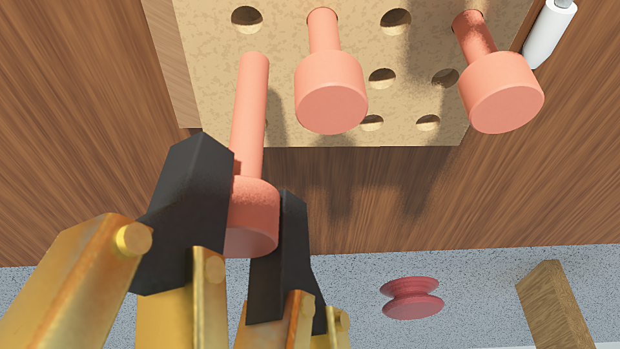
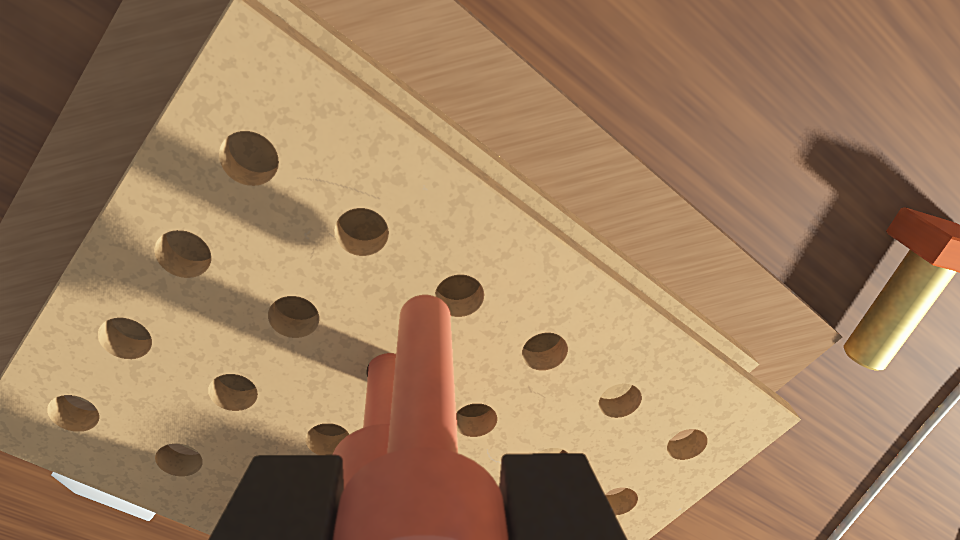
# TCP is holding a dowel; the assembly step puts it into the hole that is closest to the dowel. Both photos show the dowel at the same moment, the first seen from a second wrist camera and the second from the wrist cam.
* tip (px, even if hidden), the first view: (254, 59)
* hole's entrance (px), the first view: (247, 20)
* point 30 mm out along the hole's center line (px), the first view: (241, 96)
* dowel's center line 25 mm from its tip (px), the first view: (247, 131)
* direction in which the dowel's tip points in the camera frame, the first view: [0.00, -0.85, 0.53]
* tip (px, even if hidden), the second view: (425, 313)
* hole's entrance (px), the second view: (459, 296)
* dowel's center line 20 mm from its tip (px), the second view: (423, 383)
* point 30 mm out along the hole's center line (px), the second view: (473, 408)
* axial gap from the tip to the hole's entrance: 9.0 mm
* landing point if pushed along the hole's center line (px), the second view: (424, 285)
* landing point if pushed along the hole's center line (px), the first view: (255, 39)
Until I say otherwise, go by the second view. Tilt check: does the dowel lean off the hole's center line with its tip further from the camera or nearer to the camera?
further
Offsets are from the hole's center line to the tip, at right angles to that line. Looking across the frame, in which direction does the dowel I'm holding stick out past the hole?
To the left.
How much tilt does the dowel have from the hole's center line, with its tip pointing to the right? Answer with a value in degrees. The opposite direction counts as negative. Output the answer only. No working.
1.1
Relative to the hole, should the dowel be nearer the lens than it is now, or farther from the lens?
Farther
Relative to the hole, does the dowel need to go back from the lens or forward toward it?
Back from the lens, 2.7 mm.
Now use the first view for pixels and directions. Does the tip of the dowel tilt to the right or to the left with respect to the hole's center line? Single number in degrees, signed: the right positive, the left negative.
2.1
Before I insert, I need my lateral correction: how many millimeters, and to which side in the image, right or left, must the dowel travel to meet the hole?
2.8 mm, left
